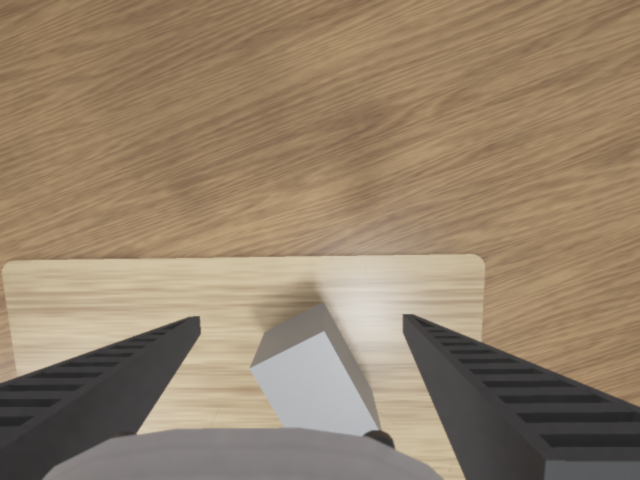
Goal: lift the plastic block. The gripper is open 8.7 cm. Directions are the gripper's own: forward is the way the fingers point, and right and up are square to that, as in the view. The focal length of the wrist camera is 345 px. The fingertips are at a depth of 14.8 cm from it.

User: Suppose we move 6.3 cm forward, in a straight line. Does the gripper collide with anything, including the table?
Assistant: No.

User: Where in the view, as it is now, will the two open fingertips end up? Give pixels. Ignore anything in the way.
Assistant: (236, 285) and (378, 283)

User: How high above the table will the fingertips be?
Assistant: 3.0 cm
